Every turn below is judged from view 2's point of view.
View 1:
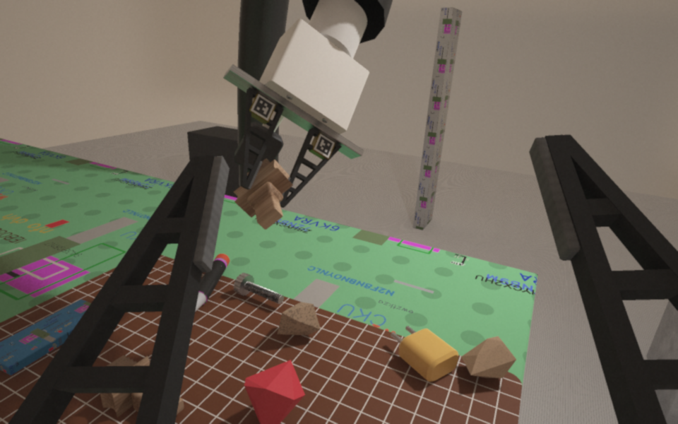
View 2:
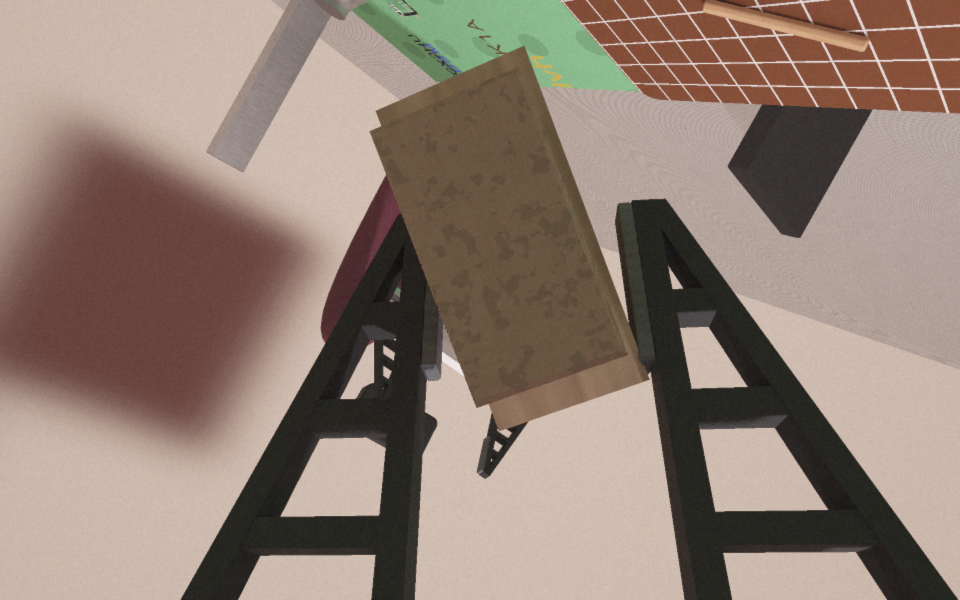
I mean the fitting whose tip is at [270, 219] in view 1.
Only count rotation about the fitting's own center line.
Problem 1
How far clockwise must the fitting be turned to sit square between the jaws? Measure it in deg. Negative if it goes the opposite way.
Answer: +18

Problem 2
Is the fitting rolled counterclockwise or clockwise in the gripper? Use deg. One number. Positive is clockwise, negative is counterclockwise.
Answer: -18
